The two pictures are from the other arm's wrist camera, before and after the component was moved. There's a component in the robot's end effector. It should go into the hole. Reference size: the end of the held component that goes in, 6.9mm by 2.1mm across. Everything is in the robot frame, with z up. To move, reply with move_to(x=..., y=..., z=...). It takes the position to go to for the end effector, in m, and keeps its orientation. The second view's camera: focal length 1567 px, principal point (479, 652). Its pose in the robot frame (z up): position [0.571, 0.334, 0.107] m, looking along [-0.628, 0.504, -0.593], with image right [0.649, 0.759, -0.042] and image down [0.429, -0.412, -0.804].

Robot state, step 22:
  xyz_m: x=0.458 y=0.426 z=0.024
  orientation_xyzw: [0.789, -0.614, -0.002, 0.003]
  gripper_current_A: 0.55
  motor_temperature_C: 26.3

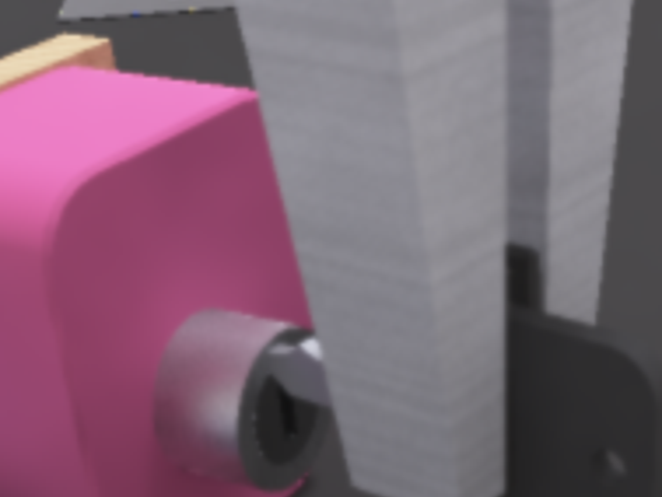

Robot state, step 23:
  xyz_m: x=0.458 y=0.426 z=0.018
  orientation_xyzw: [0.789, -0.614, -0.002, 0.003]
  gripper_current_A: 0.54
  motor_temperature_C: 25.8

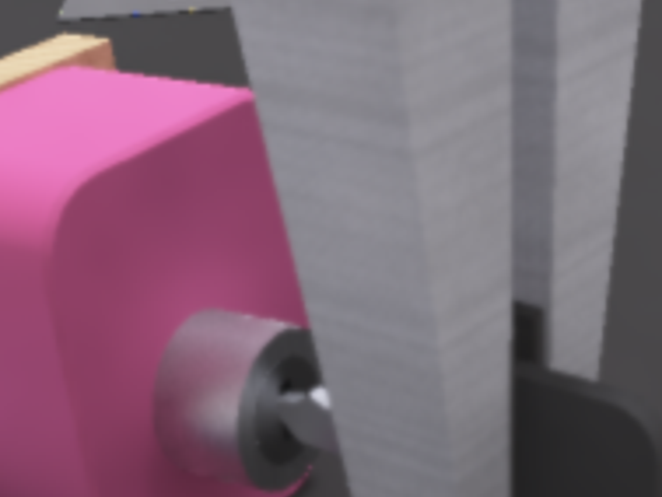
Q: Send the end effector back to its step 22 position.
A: move_to(x=0.458, y=0.426, z=0.024)

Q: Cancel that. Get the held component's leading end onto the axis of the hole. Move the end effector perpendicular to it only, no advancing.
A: move_to(x=0.458, y=0.427, z=0.017)
